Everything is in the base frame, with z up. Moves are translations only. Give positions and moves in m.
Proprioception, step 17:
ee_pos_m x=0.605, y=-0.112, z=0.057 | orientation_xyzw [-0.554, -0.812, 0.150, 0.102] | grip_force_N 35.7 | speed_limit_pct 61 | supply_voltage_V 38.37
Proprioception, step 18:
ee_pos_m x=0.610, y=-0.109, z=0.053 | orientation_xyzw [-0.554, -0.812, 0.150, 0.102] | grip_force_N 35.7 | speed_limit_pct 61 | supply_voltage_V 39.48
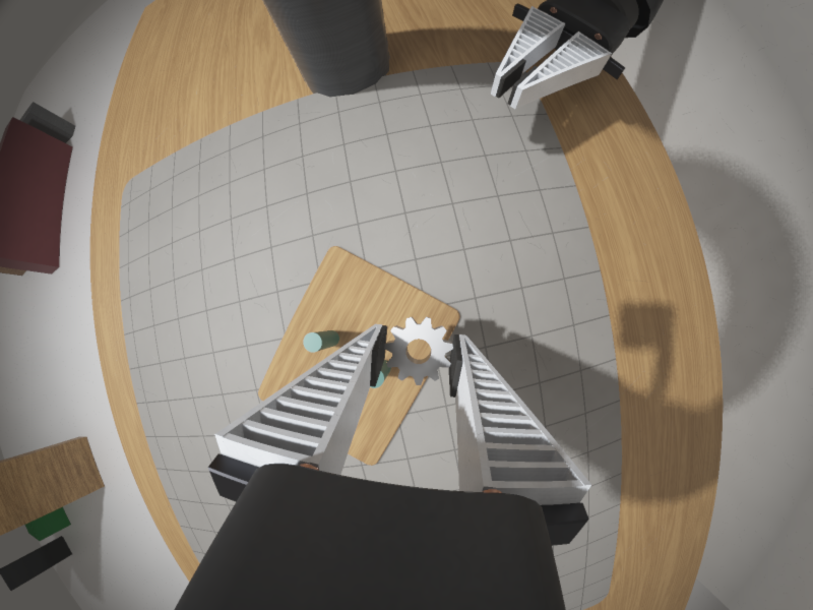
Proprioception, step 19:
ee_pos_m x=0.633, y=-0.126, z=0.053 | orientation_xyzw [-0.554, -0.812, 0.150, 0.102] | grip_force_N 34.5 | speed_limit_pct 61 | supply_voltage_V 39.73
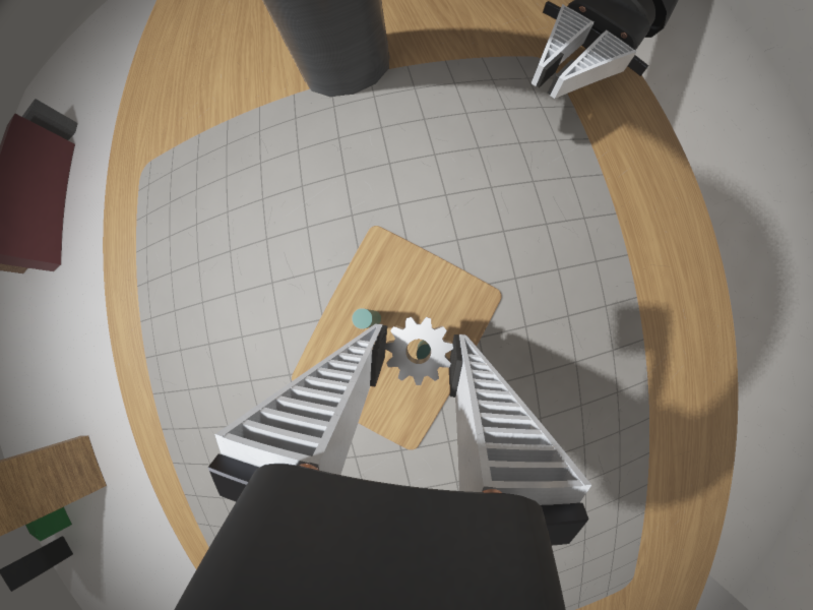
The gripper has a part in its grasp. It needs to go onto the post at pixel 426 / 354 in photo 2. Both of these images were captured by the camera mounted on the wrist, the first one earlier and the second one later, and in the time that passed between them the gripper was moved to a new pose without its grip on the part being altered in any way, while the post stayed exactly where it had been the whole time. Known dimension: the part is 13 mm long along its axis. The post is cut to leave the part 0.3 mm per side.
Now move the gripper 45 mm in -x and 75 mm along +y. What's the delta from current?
x=-0.045, y=0.075, z=0.000

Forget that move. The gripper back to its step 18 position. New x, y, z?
x=0.610, y=-0.109, z=0.053
